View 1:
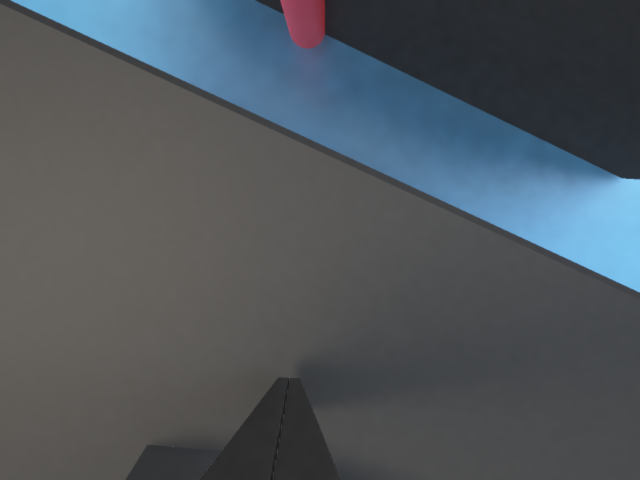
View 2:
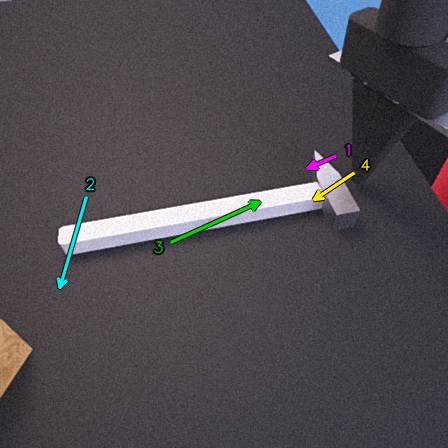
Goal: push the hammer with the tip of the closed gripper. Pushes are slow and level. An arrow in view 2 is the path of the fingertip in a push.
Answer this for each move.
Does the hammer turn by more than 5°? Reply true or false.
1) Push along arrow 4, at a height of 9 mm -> false
